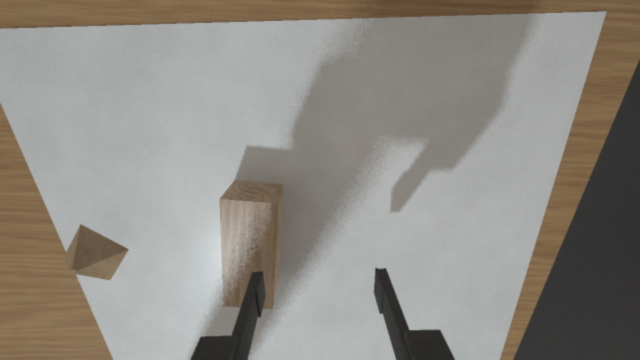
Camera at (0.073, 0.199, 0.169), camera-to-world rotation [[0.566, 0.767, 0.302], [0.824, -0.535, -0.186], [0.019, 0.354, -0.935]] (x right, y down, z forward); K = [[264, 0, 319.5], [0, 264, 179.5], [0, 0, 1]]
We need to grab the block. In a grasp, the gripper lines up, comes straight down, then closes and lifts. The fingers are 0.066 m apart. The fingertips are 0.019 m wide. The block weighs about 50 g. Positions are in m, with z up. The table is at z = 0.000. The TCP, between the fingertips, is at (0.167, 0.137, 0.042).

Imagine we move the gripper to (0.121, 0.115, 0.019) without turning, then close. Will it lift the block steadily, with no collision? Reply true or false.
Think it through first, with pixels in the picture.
Open fingertips: (199, 225) and (301, 223)
Their height above the table: 0.019 m
Way in: clear.
The fingers overlap it by 0.011 m from their tips.
Width at the pads: 0.034 m
Once gripped, the pads press on it about 5° from head-on.
Weight: about 50 g
Center of mass: (253, 245), 0.018 m horizontally from the middle of where it's gripped
The pads can hold that.
Answer: true
